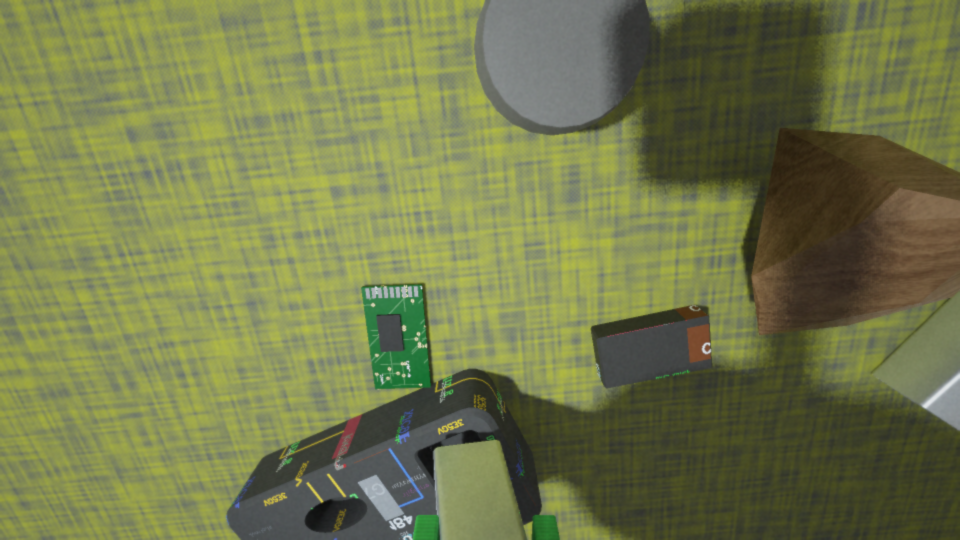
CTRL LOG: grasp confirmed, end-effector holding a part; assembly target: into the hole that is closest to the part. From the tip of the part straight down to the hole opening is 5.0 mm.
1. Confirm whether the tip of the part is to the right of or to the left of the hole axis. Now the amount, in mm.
2.8 mm right

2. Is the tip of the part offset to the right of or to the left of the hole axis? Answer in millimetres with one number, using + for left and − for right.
-2.8

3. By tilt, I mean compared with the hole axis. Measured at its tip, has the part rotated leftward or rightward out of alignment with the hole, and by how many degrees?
Leftward, 9°

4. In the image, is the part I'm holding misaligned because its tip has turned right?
No

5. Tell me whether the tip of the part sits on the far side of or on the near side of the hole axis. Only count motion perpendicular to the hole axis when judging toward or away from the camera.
Near side

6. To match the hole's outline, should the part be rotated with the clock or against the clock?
against

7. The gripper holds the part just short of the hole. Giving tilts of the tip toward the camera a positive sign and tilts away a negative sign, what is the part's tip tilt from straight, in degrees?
+4°

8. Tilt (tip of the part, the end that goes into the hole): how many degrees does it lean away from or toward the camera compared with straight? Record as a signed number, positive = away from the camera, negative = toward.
-4°

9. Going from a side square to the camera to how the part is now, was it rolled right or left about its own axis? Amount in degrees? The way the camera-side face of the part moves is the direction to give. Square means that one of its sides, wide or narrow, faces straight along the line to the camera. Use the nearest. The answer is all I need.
7° right

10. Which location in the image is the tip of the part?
(467, 468)

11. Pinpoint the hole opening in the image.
(458, 465)

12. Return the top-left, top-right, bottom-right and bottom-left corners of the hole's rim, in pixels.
(414, 454), (473, 429), (502, 477), (444, 499)

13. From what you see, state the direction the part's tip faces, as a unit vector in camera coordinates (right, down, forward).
[-0.17, -0.38, 0.91]

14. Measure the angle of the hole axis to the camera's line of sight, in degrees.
44

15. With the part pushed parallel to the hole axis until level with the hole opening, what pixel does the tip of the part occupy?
(467, 456)

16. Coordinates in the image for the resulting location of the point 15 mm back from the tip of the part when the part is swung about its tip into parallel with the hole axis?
(466, 510)
